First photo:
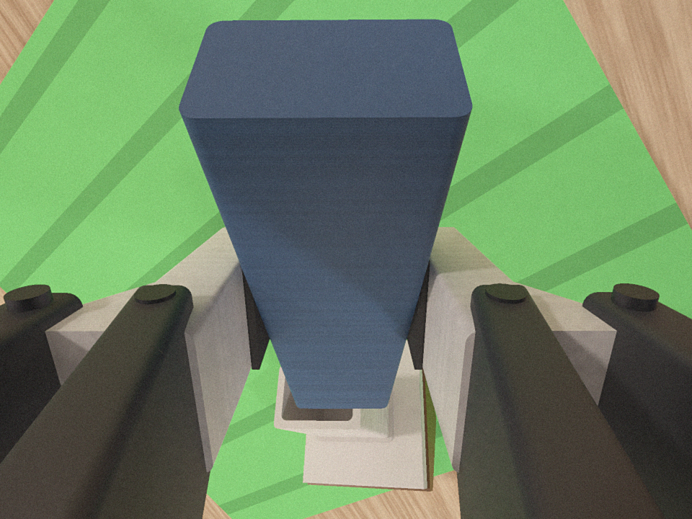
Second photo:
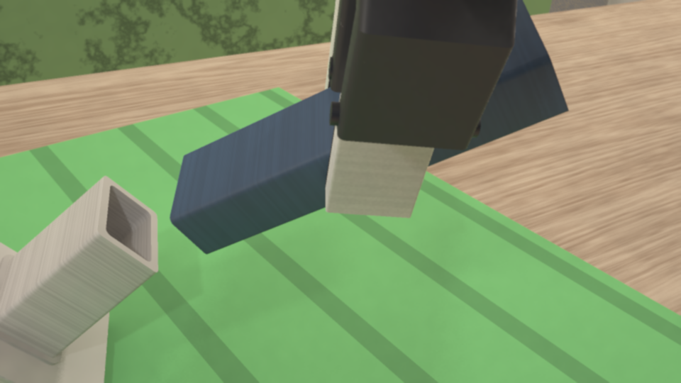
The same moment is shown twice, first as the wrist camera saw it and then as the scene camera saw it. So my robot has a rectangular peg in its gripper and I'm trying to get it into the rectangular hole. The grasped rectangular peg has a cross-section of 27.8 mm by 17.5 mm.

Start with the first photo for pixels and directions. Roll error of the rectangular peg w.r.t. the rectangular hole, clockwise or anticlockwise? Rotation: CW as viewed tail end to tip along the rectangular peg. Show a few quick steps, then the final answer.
Across its tip, its midline runs from (297, 379) to (387, 379)
Matched to the rectangular hole, that would run from (297, 376) to (387, 381)
So it's rolled about 3° anticlockwise
Answer: anticlockwise

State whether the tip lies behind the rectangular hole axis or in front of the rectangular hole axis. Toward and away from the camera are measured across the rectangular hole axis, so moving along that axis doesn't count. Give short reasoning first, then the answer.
The first photo: tip at (342, 379), rectangular hole at (317, 395)
The second photo: tip at (196, 203), rectangular hole at (130, 222)
Let g be the gap along the axis, d the offset away from the first photo's camera, and s the offset downward in the first photo
s ≈ -8.2 mm
In the first photo it looks -5.3 mm out along the axis: 0.39 g + 0.92 d + 0.06 s = -5.3
In the second photo it looks 17.1 mm out along the axis: 0.9 g + 0.43 d = 17.1
Solving: g = 27.0 mm, d = -16.7 mm
Answer: in front

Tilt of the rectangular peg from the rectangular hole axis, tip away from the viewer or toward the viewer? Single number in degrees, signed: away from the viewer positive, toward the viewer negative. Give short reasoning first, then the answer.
Tip at (342, 379)
50 mm back along its center line: (338, 303)
If it were straight, that would be at (266, 335)
The difference has a component of 44.4 px toward the viewer
At about 4.2 px/mm, that's 44.4 / 4.2 = 10.6 mm
Its tail end leans asin(10.6 / 50) = 12° that way, so its tip points away from the viewer
Answer: 12

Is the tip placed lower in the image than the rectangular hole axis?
no
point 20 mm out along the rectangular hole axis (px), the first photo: (295, 386)
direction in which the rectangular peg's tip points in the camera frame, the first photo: [0.01, 0.55, 0.83]
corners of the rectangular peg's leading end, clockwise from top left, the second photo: (184, 152), (219, 188), (208, 256), (168, 221)
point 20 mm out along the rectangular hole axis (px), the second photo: (175, 183)
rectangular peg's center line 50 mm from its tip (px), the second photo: (347, 138)
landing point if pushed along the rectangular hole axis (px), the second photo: (130, 258)
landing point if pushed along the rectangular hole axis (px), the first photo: (365, 392)

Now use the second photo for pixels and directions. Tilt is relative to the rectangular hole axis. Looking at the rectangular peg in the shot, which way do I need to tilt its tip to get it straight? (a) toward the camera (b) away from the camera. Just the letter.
a

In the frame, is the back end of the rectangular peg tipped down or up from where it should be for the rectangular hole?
down

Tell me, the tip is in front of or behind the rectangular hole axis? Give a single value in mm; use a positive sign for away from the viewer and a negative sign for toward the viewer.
-16.6

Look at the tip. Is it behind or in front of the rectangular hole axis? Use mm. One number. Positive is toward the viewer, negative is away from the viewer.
16.6

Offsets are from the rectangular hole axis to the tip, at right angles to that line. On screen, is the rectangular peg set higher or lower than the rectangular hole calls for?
lower

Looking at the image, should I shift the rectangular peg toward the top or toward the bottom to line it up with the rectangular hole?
Shift it toward the top of the image.
